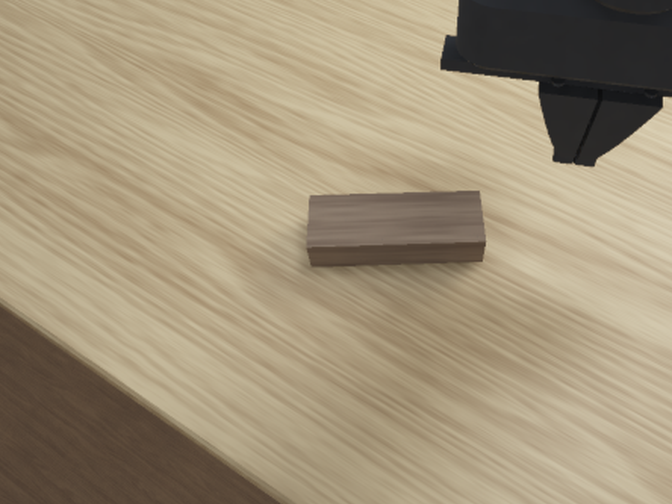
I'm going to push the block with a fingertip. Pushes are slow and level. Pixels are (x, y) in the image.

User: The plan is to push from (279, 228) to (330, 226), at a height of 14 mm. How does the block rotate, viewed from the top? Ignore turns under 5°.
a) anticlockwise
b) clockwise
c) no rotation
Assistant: c
